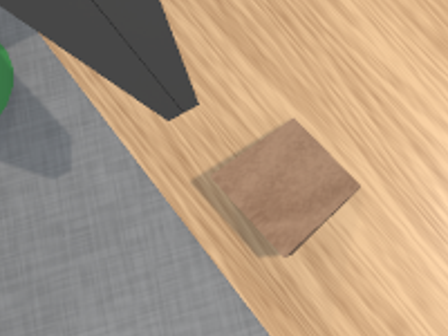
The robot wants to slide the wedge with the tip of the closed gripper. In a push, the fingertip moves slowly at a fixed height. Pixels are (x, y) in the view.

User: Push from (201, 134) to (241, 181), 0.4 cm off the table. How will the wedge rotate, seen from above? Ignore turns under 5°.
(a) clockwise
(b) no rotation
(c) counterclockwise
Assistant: c
